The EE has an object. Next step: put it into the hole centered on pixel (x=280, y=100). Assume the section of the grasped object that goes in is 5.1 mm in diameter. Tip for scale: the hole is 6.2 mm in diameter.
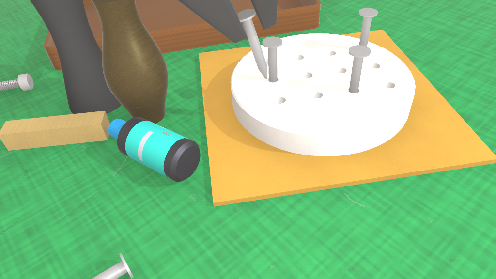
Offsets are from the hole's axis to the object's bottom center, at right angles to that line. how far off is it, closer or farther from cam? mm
farther, 3 mm

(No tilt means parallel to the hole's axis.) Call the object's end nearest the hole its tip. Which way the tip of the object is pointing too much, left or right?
It points too much to the right.

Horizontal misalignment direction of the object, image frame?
left
